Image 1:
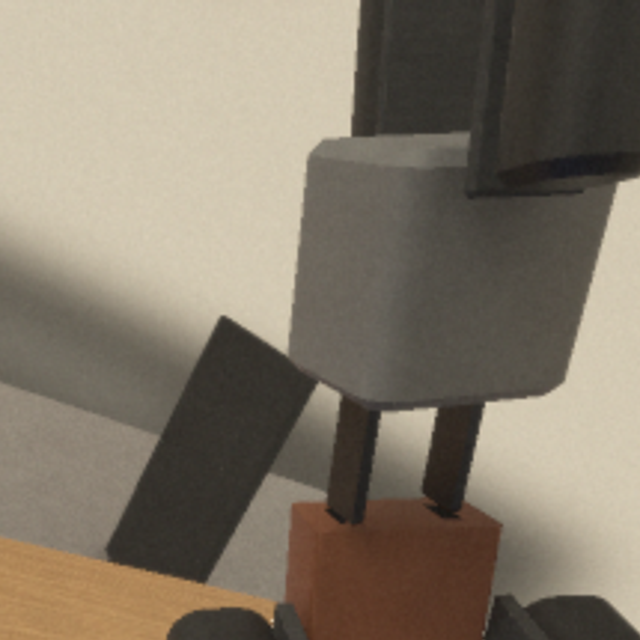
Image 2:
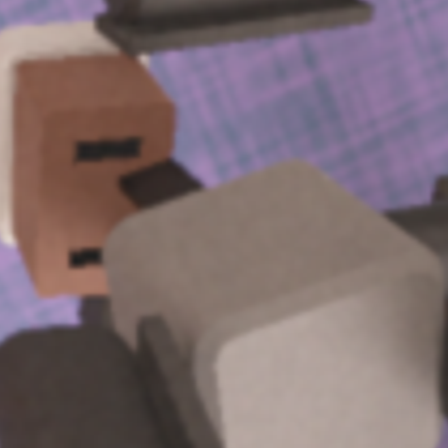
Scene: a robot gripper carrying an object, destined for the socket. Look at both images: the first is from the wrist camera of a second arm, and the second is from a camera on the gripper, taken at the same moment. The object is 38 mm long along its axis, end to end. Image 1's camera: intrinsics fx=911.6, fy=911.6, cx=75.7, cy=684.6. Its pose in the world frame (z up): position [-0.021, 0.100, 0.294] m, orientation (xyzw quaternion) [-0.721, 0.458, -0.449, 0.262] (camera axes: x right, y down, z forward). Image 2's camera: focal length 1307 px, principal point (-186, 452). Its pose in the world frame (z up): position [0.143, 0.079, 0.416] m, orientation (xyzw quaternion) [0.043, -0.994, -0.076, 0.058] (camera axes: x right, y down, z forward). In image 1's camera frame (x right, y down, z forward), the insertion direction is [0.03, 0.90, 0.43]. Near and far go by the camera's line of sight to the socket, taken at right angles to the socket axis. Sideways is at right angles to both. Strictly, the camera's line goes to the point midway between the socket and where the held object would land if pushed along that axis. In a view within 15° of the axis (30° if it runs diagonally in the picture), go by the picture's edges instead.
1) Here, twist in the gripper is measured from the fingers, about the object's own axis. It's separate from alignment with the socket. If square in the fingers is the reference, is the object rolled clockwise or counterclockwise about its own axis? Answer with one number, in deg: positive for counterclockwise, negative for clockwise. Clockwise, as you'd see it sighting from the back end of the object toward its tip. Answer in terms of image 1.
+13
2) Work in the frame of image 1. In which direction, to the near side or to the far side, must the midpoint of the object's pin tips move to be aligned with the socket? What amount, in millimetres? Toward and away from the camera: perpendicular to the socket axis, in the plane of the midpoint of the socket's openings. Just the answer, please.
Far side, 5.3 mm
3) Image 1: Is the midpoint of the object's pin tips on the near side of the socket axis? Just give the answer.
Yes
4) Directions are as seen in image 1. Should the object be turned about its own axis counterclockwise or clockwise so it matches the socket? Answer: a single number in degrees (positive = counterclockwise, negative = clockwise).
-13
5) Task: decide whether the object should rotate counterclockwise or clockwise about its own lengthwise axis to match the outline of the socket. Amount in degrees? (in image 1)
Clockwise, 13°
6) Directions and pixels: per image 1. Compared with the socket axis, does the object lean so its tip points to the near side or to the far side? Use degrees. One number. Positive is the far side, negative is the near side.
+8
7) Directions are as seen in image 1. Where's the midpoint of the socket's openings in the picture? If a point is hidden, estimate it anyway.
(391, 513)
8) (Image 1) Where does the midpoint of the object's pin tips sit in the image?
(392, 509)
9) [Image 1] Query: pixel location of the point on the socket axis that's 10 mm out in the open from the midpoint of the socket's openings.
(401, 431)
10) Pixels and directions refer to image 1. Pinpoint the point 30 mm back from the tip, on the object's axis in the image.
(442, 230)
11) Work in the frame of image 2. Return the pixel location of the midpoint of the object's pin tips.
(151, 223)
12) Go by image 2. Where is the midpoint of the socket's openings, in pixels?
(103, 204)
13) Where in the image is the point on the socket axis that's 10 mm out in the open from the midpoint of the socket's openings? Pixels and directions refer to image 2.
(126, 245)
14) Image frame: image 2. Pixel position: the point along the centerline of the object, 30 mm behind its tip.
(286, 358)
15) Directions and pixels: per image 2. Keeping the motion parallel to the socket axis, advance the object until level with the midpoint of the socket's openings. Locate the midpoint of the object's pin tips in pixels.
(147, 215)
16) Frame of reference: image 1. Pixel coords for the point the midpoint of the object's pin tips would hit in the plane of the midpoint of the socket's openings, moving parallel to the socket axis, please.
(390, 524)
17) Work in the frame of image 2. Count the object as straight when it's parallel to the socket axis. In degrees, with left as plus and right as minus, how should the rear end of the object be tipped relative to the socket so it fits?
+7°
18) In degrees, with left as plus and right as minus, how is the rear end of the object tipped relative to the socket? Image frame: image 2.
-7°
